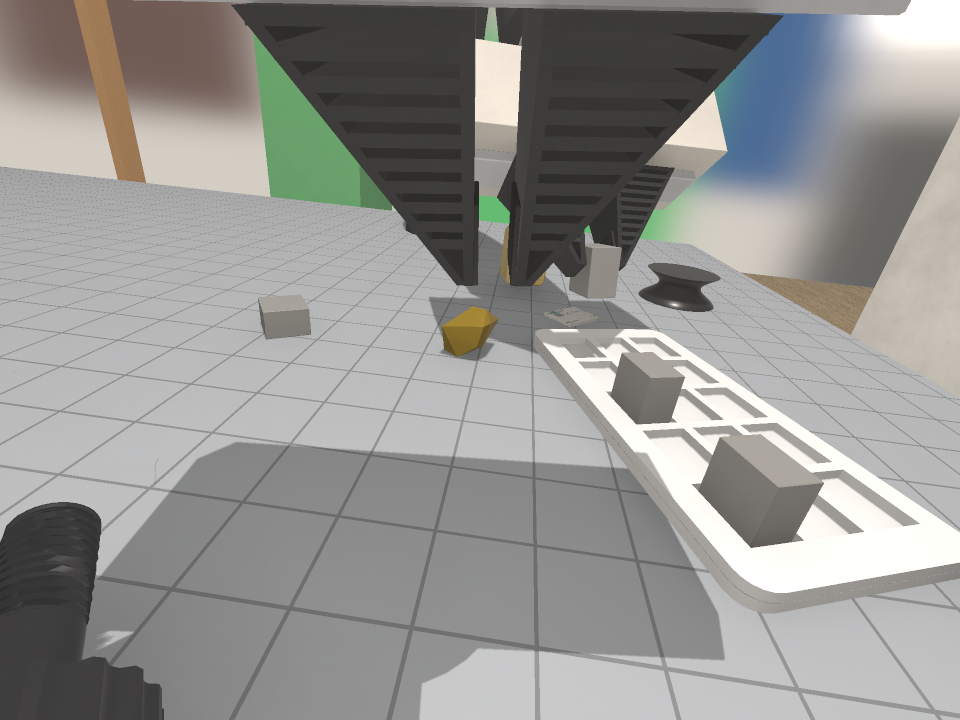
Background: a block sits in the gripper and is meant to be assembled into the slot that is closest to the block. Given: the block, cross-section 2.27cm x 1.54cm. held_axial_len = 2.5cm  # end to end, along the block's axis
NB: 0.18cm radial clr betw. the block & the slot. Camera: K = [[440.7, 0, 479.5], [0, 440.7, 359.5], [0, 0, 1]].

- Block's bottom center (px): (591, 294)
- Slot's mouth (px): (580, 347)
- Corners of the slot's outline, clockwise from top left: (555, 337), (586, 337), (607, 357), (574, 357)
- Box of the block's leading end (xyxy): [568, 289, 615, 298]
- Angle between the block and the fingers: 33°
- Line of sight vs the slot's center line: 68°
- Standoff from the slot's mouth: 30.4 mm
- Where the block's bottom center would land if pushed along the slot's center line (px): (580, 346)
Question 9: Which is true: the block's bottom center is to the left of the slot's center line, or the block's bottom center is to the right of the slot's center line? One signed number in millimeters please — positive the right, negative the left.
-0.3
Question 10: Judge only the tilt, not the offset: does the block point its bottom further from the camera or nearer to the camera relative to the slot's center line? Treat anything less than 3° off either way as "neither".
Nearer
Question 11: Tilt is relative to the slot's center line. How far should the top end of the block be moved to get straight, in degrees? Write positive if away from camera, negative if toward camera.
-5°
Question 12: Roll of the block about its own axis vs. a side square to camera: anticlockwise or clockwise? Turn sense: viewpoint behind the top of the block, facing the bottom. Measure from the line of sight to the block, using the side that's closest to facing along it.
Anticlockwise
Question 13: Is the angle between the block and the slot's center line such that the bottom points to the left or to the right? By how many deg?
6° right
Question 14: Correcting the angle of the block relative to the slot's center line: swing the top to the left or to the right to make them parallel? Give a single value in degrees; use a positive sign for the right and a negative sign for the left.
6
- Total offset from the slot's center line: 0.9 mm
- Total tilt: 8°
